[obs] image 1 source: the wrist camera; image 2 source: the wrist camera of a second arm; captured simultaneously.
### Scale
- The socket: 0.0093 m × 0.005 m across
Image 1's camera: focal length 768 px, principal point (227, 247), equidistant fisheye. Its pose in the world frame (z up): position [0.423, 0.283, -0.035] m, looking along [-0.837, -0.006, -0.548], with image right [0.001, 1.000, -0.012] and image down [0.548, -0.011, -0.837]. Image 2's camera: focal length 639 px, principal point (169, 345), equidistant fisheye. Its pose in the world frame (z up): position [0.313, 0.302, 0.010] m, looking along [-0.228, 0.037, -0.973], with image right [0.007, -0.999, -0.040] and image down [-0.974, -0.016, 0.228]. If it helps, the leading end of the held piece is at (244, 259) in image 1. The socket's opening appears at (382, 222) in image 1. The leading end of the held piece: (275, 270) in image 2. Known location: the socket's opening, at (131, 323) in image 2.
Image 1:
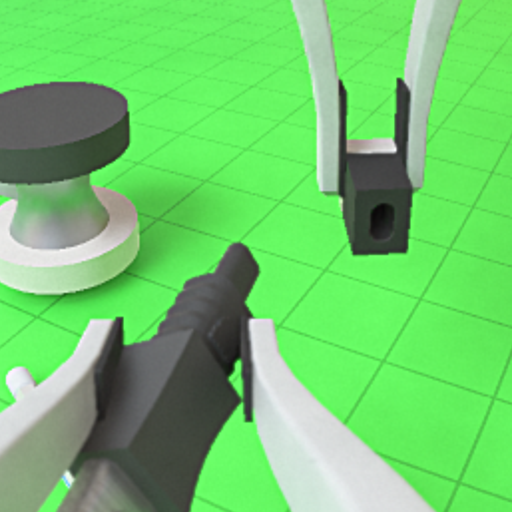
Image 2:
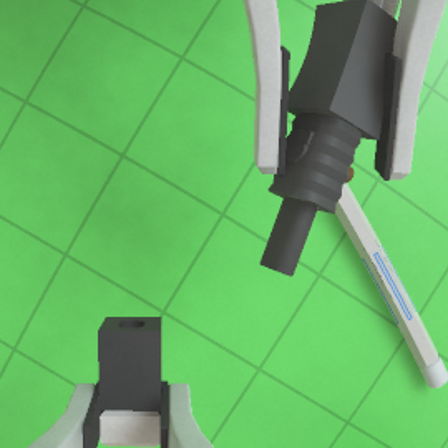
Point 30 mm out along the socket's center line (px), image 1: (411, 313)
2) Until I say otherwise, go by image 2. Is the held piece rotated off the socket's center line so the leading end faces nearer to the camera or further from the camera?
Nearer
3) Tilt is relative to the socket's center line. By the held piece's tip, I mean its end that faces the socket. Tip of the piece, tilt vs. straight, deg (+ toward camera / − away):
2°
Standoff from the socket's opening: 11 mm
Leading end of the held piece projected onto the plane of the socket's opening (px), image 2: (274, 323)
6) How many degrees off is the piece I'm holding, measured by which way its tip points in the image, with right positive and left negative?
-20°
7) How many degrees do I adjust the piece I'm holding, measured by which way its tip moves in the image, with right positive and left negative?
20°
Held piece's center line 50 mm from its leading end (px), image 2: (354, 48)
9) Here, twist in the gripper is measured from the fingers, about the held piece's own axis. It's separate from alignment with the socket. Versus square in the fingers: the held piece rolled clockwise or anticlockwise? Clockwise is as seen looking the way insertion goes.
Anticlockwise
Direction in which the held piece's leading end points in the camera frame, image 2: [-0.34, 0.92, 0.18]
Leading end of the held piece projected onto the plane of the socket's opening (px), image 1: (243, 228)
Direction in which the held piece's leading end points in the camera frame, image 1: [0.33, -0.56, 0.76]
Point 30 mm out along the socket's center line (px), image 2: (130, 175)
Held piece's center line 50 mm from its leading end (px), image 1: (141, 450)
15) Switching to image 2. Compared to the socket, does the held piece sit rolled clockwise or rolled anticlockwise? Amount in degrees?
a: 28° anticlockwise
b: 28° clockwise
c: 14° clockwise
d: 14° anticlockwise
a
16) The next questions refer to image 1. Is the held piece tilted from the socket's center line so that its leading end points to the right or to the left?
Right
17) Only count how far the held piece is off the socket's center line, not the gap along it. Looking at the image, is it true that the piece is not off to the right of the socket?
Yes
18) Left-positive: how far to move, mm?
-29 mm
